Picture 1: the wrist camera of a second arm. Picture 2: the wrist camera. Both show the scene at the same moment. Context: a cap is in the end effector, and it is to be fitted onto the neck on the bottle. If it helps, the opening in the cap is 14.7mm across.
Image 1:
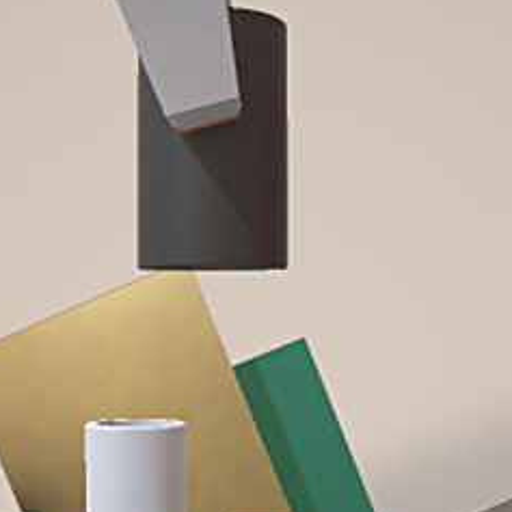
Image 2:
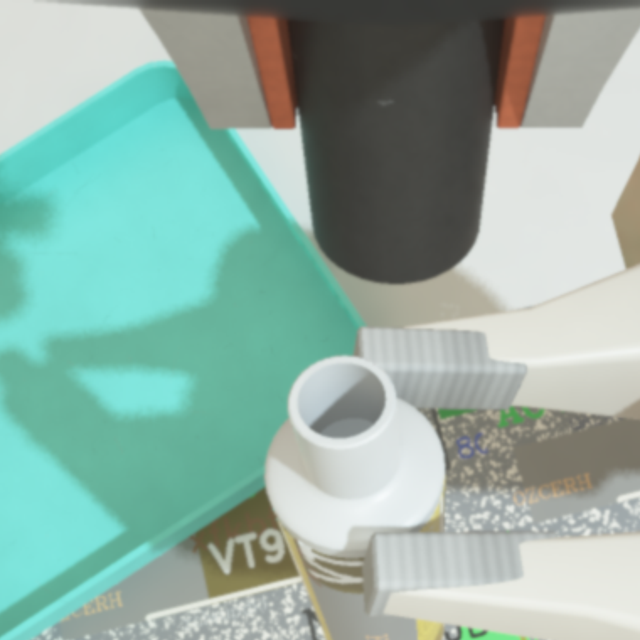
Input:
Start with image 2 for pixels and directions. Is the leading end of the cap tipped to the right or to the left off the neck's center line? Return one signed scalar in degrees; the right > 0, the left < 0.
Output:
-3

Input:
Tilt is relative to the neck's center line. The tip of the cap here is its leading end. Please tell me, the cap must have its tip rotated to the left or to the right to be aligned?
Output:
To the right.

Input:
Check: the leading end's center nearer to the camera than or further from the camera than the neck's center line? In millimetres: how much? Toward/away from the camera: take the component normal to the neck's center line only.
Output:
10.1 mm further

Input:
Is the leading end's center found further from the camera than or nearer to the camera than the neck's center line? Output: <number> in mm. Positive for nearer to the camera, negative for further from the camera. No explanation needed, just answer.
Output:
-10.1

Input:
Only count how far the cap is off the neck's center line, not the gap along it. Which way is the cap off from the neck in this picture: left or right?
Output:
right

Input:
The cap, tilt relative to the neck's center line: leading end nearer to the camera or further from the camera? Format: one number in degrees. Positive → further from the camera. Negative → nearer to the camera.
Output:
0
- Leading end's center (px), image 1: [212, 269]
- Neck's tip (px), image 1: [135, 423]
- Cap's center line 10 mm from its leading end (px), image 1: [212, 190]
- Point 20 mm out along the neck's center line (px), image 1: [135, 274]
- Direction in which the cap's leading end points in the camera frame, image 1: [0.00, 0.99, 0.13]
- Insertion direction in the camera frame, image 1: [0.00, 1.00, 0.09]
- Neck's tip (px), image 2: [341, 399]
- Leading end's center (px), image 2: [396, 220]
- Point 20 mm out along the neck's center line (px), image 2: [322, 301]
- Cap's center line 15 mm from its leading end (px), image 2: [396, 111]
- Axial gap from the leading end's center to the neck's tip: 20.0 mm
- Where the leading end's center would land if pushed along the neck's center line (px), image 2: [403, 326]
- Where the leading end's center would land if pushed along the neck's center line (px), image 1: [213, 429]
